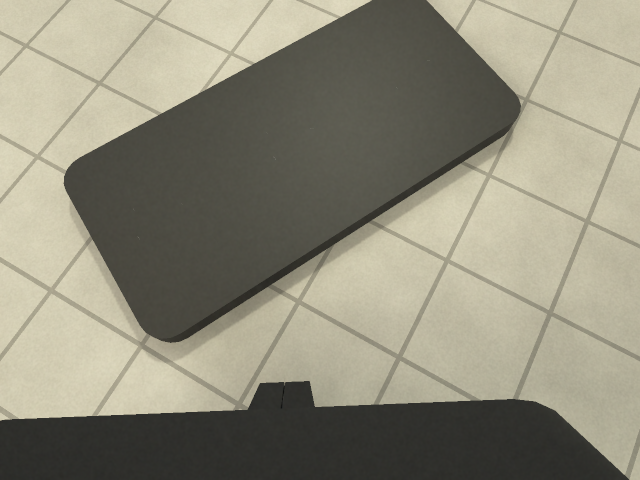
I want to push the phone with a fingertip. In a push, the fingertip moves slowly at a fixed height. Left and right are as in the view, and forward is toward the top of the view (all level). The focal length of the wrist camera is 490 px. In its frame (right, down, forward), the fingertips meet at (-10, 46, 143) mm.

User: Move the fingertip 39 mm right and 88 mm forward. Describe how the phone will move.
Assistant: It slides, and turns counterclockwise by about 15° (seen from above).

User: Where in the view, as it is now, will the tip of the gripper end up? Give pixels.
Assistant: (403, 136)

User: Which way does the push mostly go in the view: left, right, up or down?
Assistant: up

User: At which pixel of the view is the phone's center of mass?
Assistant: (299, 146)

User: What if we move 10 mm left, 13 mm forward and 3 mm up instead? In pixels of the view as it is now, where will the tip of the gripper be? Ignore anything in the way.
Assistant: (251, 352)

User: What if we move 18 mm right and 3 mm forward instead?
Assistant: (346, 387)

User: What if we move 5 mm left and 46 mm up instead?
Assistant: (248, 392)

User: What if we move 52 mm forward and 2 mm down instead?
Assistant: (289, 234)
